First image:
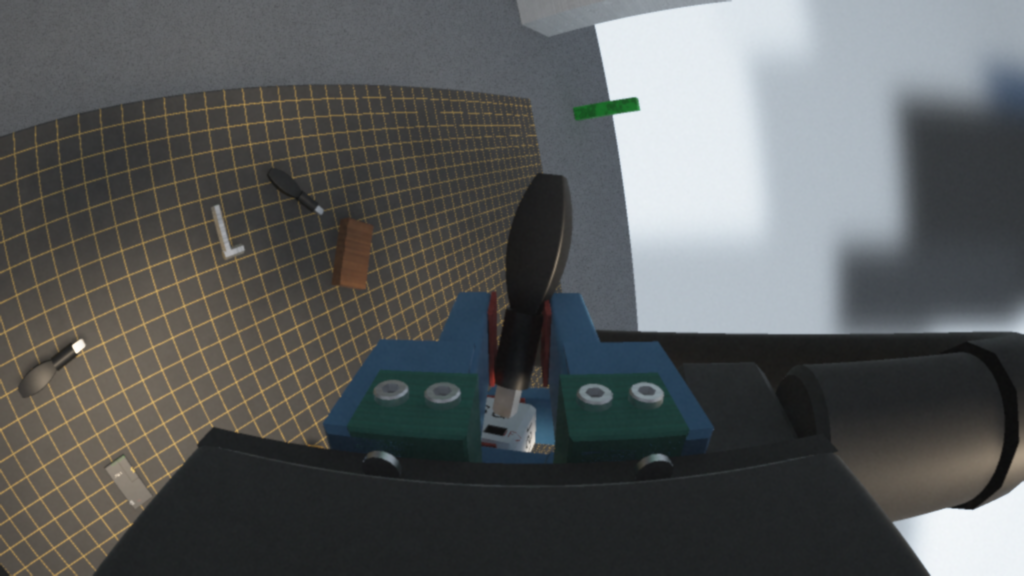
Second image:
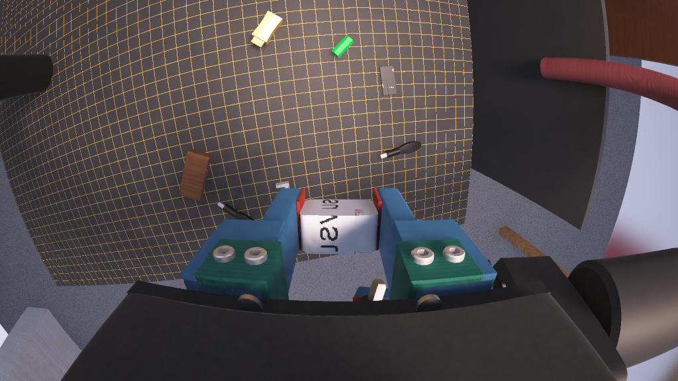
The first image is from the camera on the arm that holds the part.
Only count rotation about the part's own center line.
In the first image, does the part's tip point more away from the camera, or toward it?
away
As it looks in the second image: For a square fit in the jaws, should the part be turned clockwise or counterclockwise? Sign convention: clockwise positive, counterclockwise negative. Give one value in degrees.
27
